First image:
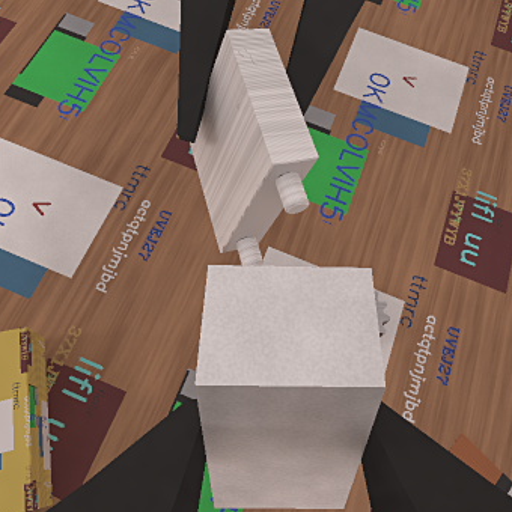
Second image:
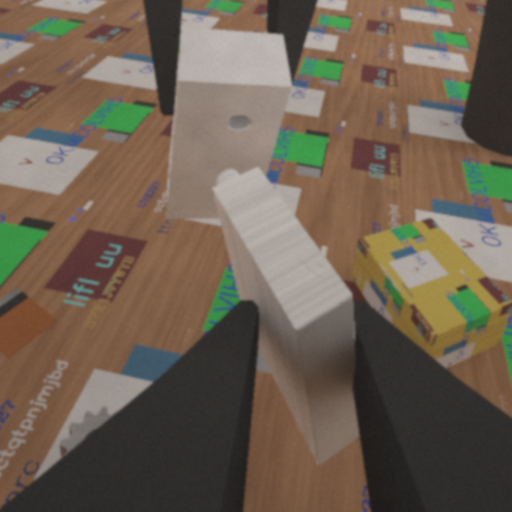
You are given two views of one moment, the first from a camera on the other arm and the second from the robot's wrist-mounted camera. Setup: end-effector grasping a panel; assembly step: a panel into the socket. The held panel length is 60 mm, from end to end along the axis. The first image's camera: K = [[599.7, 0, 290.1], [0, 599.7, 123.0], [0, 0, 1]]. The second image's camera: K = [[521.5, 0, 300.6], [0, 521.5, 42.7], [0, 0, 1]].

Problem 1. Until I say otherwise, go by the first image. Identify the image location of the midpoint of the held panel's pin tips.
(273, 241)
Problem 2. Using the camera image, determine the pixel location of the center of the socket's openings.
(271, 353)
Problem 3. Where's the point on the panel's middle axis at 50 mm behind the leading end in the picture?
(231, 110)
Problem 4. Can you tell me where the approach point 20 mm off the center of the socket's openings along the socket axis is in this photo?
(272, 290)
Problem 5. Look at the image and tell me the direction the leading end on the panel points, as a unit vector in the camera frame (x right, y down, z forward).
[0.31, 0.83, -0.46]
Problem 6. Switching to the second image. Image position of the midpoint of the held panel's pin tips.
(237, 227)
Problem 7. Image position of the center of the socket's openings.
(230, 162)
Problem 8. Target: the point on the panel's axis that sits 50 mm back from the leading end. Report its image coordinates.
(313, 356)
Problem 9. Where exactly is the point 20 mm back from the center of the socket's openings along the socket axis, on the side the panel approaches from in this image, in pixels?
(232, 207)
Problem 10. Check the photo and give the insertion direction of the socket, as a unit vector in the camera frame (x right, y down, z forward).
[-0.14, -0.65, 0.74]
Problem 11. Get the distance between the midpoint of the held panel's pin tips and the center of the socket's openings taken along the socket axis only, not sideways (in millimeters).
32.7 mm
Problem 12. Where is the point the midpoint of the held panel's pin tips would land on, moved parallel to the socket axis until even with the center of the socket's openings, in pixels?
(233, 149)
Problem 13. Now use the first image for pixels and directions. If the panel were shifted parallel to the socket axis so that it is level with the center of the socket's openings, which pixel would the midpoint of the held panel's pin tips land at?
(272, 339)
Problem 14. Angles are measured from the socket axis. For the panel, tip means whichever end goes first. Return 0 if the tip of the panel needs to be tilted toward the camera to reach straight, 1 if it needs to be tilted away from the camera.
0
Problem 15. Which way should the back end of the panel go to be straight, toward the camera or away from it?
Away from the camera, by 17°.
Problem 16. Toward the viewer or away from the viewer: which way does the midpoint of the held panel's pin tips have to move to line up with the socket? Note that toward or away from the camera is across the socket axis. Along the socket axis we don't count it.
away
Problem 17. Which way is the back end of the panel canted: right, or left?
It's canted left.
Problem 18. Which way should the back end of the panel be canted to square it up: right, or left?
It should be canted right.
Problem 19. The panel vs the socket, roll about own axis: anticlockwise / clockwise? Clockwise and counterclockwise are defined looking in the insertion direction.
anticlockwise
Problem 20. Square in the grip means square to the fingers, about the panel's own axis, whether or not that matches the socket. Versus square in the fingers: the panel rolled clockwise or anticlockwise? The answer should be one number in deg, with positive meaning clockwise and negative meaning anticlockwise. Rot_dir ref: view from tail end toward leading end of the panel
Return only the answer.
-8
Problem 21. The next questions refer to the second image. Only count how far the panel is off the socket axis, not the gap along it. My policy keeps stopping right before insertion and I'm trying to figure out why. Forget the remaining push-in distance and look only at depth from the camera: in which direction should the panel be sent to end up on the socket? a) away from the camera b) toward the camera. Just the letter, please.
a
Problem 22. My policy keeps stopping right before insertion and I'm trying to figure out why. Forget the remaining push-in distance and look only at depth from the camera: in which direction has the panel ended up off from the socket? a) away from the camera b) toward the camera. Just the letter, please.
b
